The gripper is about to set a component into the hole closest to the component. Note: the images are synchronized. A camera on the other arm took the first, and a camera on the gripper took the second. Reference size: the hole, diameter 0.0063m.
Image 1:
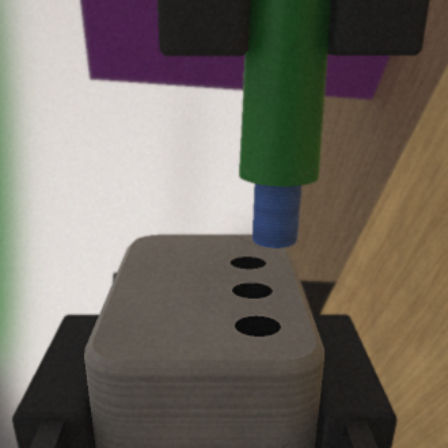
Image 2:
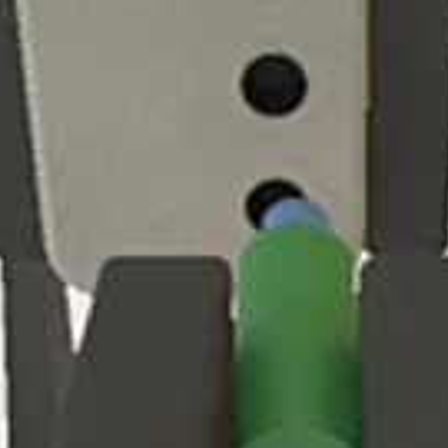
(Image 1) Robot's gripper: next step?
Shift the component 1.7 mm left and 3.4 mm toward the camera. Then slide it straight in.
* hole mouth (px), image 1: (257, 325)
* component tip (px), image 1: (274, 240)
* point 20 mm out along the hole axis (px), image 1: (263, 175)
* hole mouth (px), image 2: (276, 208)
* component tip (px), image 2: (296, 227)
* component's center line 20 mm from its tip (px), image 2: (296, 350)
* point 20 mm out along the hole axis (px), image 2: (272, 310)
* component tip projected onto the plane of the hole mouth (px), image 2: (297, 176)
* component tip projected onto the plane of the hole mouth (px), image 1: (270, 315)
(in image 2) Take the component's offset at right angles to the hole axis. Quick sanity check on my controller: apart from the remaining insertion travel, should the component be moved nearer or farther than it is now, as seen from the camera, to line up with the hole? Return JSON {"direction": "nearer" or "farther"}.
{"direction": "farther"}
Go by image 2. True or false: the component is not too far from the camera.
True
